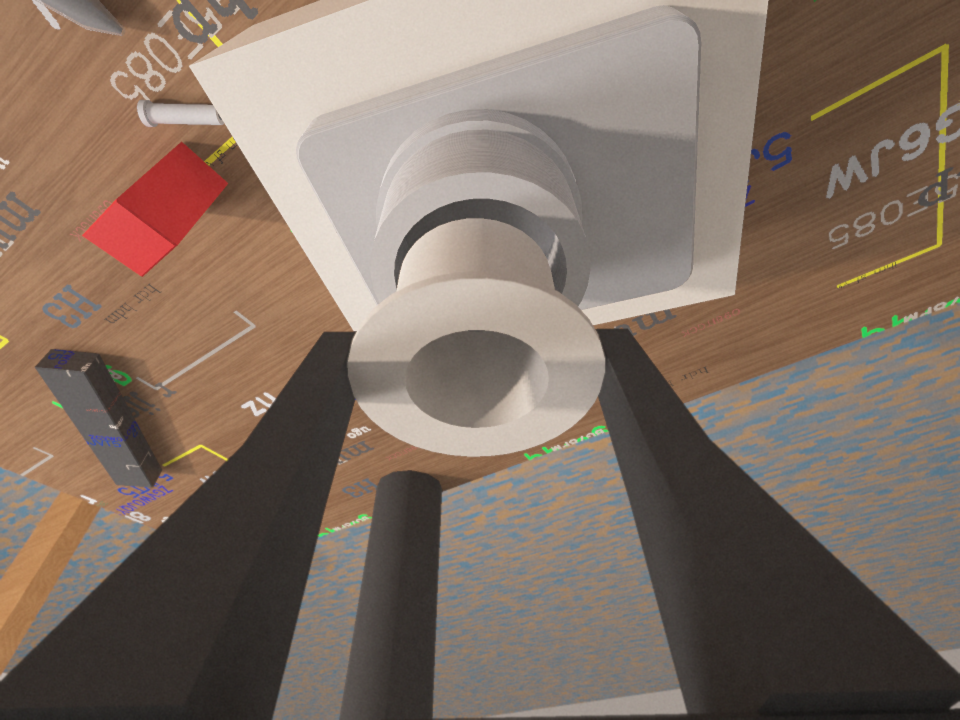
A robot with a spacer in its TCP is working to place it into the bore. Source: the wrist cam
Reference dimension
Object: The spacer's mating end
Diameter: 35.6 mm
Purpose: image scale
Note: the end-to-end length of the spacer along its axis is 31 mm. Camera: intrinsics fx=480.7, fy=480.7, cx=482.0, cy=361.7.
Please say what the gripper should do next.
It's lined up and straight, so guide it straight in.

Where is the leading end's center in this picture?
(475, 288)

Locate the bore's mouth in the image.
(480, 279)

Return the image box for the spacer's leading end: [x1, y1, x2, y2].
[399, 218, 551, 343]

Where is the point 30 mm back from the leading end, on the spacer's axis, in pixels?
(476, 381)

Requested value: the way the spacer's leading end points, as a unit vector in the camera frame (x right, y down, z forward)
[-0.02, -0.70, 0.71]

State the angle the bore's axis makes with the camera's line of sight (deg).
35.0°

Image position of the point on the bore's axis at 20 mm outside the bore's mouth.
(481, 335)

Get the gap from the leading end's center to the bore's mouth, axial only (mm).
3.3 mm

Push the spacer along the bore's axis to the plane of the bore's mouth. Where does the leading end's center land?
(475, 279)

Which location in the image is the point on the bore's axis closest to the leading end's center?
(480, 288)

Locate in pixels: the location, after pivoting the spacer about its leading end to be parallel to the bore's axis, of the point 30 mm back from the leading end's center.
(476, 381)
